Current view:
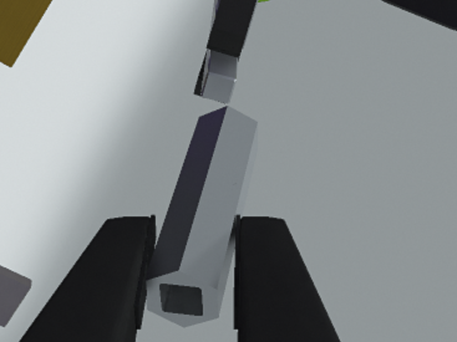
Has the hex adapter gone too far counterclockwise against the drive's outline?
Yes
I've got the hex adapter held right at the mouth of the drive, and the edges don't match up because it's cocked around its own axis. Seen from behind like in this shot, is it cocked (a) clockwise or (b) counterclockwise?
b
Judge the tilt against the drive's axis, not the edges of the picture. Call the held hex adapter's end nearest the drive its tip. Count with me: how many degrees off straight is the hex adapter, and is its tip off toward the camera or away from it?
6 degrees, toward the camera.
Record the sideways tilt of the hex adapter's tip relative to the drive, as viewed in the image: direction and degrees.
Right, 7°
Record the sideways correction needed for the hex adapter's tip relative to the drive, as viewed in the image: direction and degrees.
Left, 7°
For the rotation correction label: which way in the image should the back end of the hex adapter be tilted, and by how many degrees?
Right, 7°
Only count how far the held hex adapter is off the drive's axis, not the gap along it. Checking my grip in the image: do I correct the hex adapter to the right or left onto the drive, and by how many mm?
Left, 3.0 mm
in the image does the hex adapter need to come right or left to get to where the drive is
left
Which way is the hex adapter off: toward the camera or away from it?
Away from the camera, 1.6 mm.
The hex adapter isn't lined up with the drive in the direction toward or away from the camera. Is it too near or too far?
Too far
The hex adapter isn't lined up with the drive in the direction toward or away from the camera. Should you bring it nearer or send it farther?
Nearer
